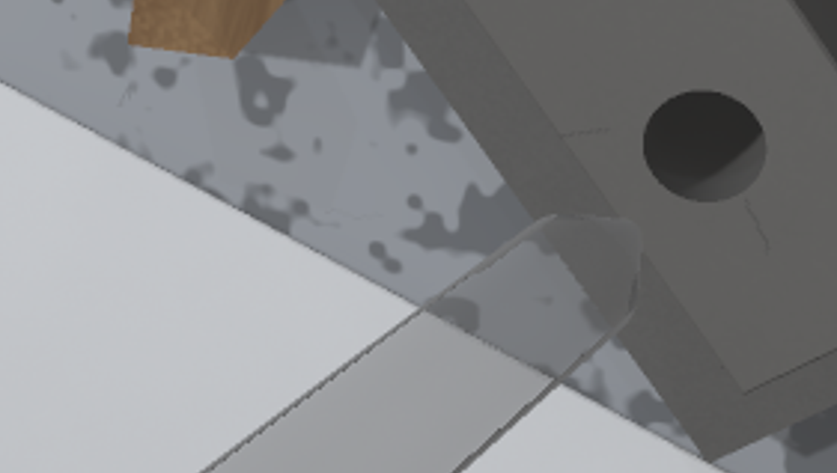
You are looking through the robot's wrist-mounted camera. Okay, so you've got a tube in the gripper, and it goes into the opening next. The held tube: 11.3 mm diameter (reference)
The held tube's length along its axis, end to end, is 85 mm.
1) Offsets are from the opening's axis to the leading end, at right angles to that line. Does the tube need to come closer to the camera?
No.
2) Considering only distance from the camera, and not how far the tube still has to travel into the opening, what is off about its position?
It is too close to the camera
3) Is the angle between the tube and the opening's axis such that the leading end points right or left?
Right
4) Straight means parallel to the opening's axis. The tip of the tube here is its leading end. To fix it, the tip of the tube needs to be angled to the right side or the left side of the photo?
It needs to be angled to the left side.
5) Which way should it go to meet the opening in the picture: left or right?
Right
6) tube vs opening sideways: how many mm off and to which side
5 mm, left
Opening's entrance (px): (704,146)
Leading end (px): (627,234)
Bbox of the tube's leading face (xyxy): [612, 219, 642, 249]
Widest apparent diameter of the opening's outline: 124 px
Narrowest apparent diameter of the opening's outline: 110 px
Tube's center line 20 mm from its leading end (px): (519,323)
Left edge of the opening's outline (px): (644,131)
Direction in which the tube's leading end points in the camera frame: [0.56, -0.29, 0.77]
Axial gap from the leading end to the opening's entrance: 25 mm
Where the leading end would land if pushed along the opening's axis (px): (659,126)
